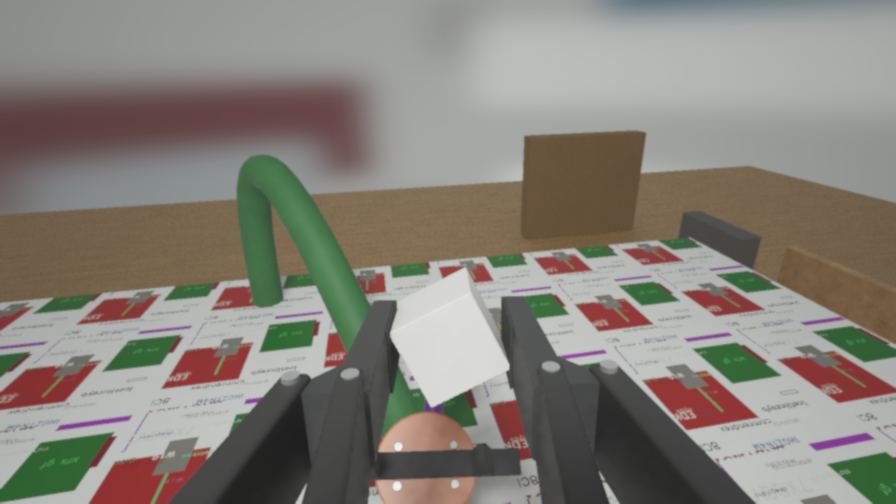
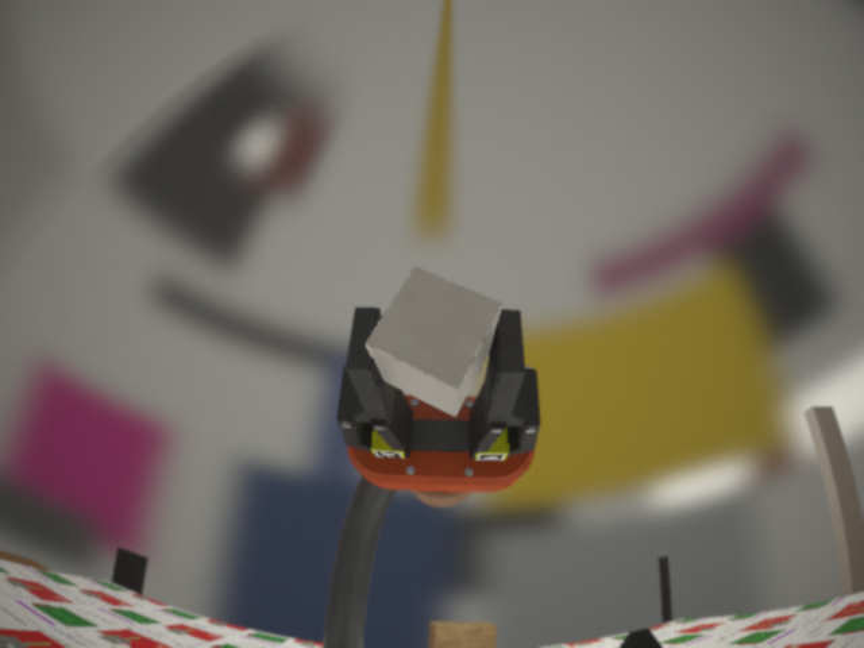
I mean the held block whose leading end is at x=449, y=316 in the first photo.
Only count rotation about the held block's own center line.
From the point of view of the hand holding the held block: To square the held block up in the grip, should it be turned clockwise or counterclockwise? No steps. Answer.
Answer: Clockwise

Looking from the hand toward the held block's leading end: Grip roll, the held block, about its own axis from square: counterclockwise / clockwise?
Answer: Counterclockwise

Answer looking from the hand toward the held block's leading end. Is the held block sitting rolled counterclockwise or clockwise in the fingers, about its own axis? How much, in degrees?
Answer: 26° counterclockwise
